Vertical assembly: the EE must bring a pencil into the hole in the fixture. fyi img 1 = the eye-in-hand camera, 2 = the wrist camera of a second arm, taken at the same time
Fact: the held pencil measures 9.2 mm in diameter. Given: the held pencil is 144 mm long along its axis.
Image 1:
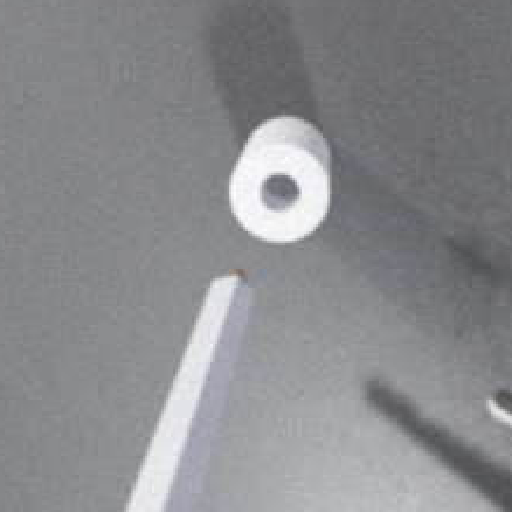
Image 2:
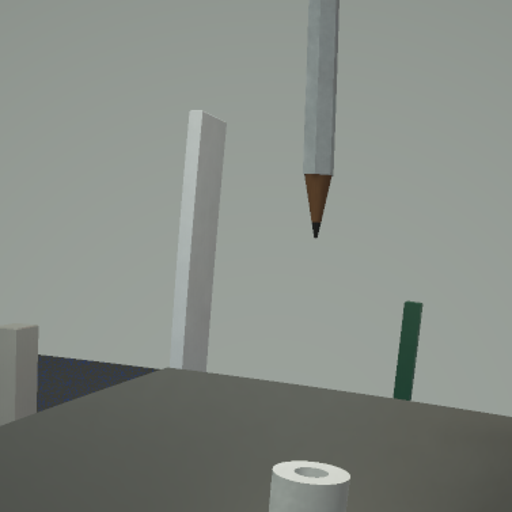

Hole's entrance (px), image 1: [279, 193]
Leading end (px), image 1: [239, 271]
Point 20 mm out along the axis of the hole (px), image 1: [275, 208]
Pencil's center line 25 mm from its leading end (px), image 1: [227, 308]
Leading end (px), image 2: [315, 238]
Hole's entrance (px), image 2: [311, 472]
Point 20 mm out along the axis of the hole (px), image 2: [318, 407]
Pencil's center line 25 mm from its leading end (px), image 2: [319, 152]
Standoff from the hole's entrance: 69.0 mm
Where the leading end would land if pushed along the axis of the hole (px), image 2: [293, 468]
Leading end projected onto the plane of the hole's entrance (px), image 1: [259, 207]

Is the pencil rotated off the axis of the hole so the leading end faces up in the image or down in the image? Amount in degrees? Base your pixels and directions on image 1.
3.0 deg up

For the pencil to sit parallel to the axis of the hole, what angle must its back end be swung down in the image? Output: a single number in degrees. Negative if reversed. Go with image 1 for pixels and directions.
-3.0

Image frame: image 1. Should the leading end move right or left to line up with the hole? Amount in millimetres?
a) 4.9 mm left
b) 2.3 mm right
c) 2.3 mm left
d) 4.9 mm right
d

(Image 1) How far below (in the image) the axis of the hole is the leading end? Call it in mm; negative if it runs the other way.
3.4

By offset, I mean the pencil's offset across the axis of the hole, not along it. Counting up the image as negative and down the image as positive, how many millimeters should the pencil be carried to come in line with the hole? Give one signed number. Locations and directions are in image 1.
-3.4 mm

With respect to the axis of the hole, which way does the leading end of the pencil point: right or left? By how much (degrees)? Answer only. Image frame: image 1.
1.2 deg right
